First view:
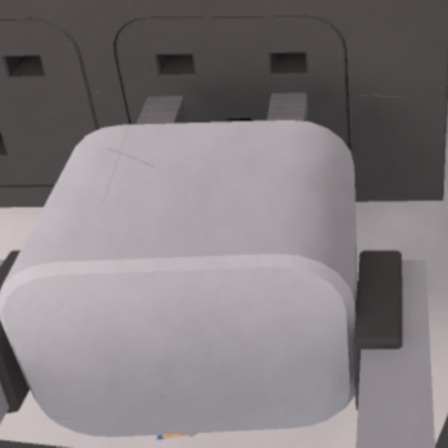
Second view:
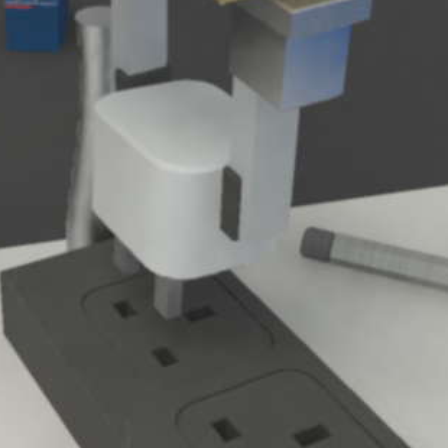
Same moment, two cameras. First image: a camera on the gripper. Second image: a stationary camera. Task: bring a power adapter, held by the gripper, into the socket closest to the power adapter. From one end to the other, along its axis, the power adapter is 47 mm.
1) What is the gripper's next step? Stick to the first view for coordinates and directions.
Swing the power adapter's back end 2° left, pivoting on its leading end. Shift the power adapter 2 mm left. Then push it straight in.
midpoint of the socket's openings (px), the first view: (237, 105)
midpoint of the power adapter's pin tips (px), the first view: (235, 143)
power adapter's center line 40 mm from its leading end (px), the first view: (196, 317)
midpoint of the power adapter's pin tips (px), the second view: (177, 280)
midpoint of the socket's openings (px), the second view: (175, 320)
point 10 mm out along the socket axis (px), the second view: (177, 291)
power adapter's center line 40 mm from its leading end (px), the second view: (187, 145)
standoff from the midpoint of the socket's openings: 12 mm
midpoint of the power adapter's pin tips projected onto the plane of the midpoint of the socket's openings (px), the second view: (176, 316)
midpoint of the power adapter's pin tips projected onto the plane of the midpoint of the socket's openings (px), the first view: (245, 109)
